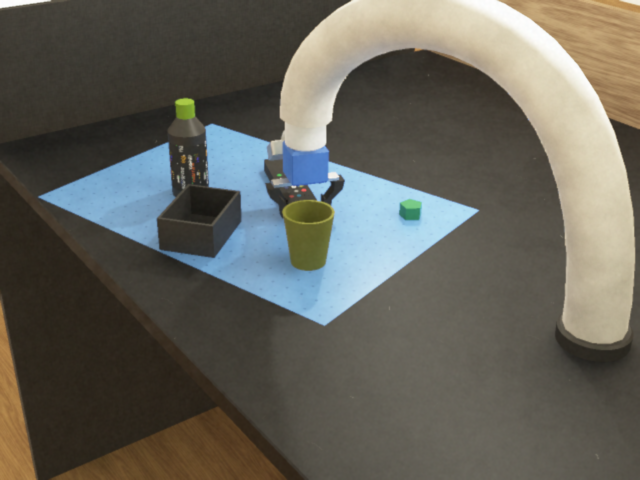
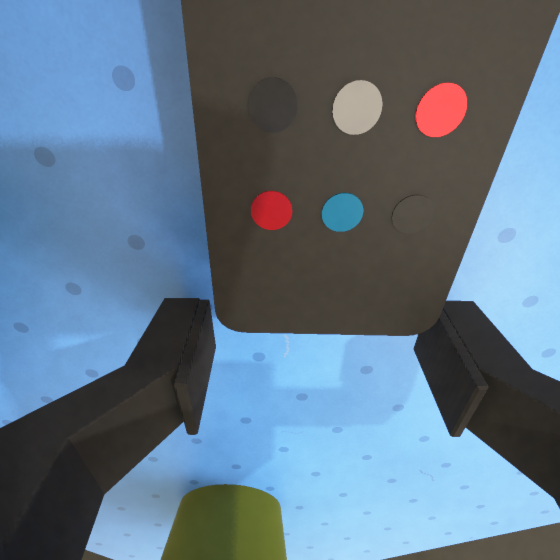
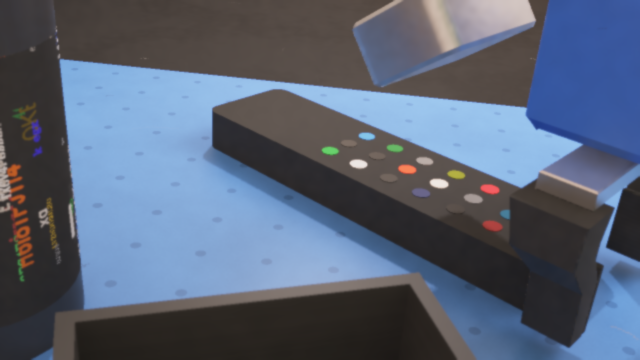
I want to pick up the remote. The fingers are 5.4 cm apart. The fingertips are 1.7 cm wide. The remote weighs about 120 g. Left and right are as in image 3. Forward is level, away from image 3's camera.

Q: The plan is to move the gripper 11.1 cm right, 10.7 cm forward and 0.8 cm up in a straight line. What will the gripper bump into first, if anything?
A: Nothing
